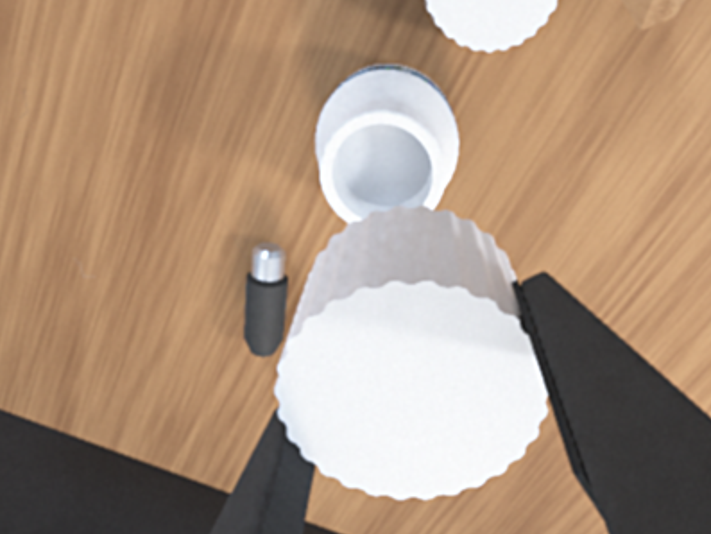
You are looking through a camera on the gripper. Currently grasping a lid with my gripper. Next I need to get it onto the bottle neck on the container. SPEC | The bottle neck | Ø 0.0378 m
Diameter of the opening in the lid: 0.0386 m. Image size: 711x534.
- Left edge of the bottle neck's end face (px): [322, 170]
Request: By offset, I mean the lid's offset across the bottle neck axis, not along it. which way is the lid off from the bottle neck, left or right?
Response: right
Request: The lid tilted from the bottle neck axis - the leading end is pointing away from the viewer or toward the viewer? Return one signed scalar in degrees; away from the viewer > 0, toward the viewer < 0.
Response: -0.9
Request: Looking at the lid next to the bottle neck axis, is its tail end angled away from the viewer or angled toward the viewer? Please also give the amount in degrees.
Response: Away, 0.9°
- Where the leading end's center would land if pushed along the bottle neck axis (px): [412, 196]
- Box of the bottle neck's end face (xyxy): [322, 113, 442, 231]
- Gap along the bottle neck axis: 69.8 mm
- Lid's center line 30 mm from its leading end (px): [412, 399]
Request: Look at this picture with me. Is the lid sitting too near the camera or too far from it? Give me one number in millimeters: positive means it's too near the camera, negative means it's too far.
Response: -5.9 mm
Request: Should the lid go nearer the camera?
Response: Yes
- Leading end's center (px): [412, 305]
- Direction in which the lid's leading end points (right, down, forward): [0.00, -0.48, 0.88]
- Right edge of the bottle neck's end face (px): [442, 180]
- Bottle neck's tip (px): [382, 175]
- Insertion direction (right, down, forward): [0.00, -0.47, 0.88]
